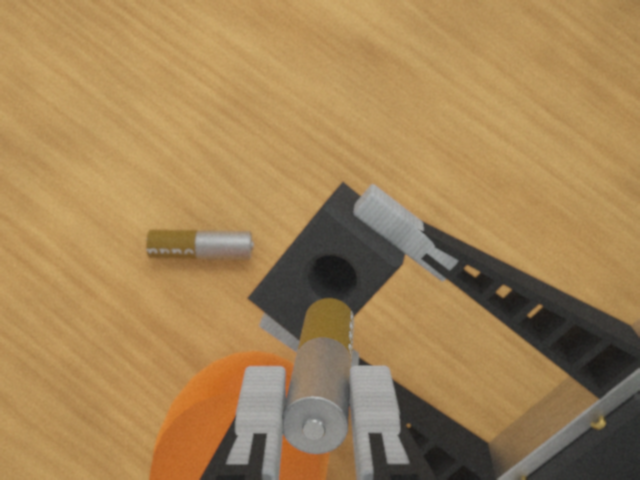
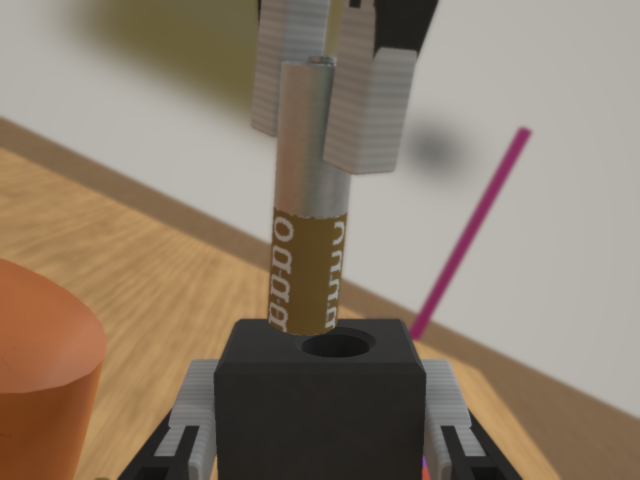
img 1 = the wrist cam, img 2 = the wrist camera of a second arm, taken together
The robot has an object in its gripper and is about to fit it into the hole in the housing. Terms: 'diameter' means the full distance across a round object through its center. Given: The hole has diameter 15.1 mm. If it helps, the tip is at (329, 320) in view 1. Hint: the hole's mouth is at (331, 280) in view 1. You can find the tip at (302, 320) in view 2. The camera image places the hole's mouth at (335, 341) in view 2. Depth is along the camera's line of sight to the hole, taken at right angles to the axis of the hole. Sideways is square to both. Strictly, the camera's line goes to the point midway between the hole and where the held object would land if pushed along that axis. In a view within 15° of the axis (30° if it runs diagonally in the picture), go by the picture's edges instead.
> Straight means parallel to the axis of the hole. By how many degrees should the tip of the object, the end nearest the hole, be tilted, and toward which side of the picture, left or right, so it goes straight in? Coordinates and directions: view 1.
7° to the right

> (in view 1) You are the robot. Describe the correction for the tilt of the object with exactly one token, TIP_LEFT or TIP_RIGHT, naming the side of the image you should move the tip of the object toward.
TIP_RIGHT

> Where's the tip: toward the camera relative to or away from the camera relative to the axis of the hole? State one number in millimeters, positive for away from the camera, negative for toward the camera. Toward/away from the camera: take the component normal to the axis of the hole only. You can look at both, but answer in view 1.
8

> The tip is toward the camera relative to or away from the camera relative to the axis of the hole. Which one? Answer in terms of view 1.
away
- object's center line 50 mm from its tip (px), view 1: (314, 427)
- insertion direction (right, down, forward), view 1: [0.22, -0.31, 0.93]
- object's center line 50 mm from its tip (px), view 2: (322, 63)
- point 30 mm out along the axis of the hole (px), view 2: (336, 204)
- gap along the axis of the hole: 7 mm
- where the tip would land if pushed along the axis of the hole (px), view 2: (302, 353)
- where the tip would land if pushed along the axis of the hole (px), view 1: (334, 309)

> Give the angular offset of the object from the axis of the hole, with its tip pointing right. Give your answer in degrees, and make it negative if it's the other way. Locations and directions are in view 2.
-5

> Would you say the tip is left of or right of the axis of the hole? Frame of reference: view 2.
left
